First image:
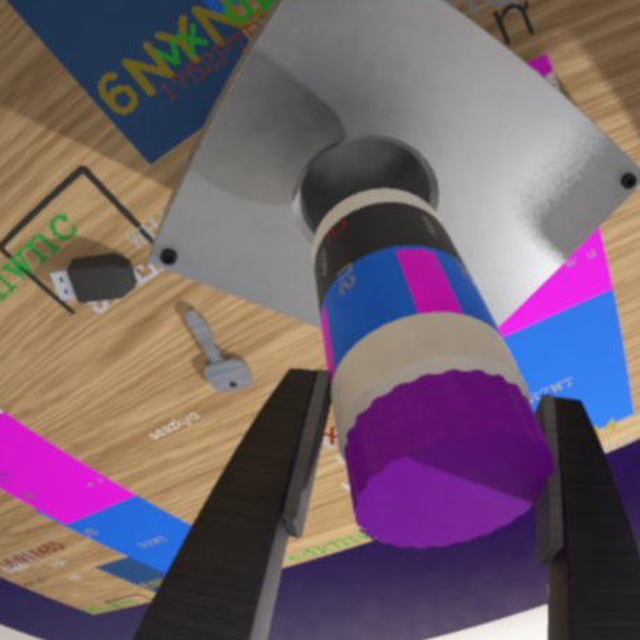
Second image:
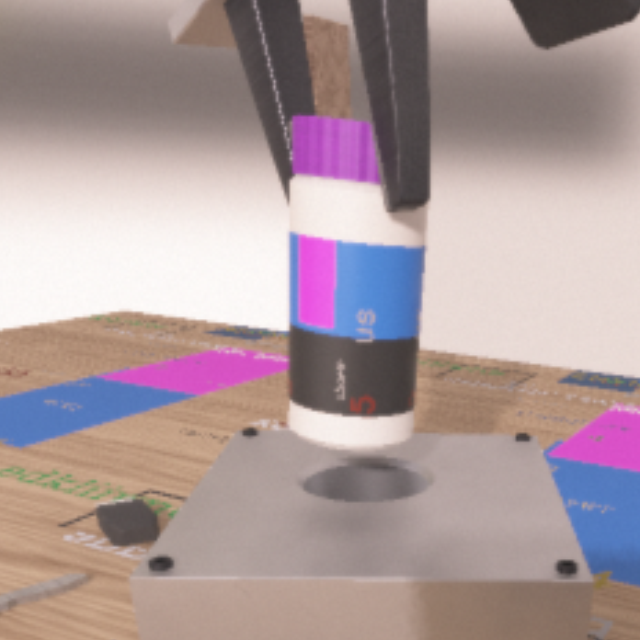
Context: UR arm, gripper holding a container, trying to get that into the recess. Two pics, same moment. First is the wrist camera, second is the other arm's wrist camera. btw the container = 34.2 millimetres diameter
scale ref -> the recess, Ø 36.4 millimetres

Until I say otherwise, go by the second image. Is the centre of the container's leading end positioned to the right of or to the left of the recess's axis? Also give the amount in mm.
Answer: Left, 4 mm
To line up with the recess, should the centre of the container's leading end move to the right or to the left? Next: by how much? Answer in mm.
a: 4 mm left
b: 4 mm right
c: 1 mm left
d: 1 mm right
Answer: b
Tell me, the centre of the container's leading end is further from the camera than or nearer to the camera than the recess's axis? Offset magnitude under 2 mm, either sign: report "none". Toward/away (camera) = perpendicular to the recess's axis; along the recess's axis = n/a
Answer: Nearer
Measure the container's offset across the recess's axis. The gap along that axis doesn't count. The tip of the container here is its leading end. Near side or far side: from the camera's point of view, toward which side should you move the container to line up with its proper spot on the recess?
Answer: Far side
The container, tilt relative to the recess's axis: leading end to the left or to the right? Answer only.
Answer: Left
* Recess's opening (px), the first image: [366, 202]
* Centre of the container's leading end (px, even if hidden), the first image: [378, 245]
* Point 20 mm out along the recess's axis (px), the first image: [376, 242]
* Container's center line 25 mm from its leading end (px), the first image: [396, 302]
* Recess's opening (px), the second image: [366, 477]
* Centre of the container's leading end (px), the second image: [351, 434]
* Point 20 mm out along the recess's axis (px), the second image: [364, 409]
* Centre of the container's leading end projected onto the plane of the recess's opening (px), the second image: [353, 481]
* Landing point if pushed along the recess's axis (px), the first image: [371, 217]
